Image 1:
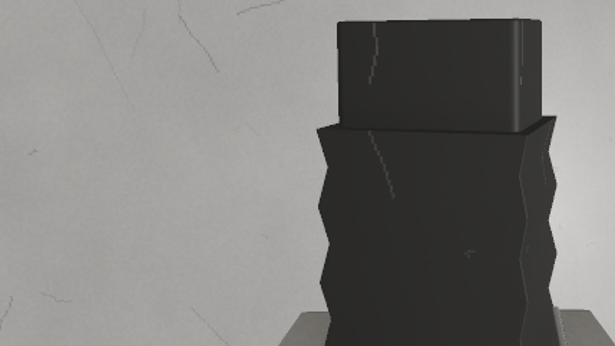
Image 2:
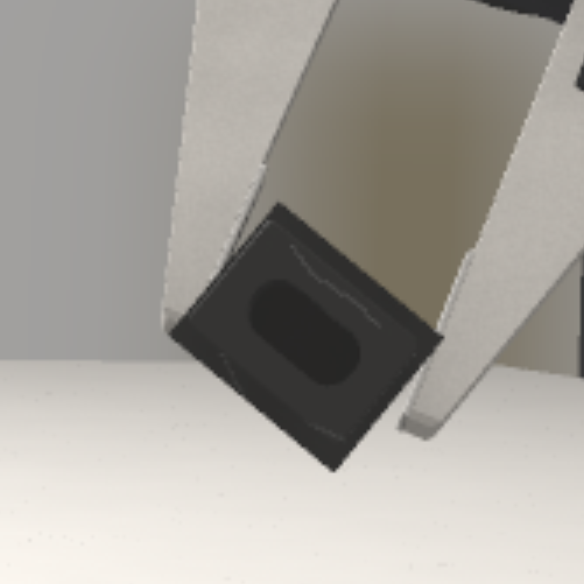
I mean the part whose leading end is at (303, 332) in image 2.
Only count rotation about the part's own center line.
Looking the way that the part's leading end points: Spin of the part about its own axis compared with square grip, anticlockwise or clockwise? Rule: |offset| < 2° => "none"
anticlockwise
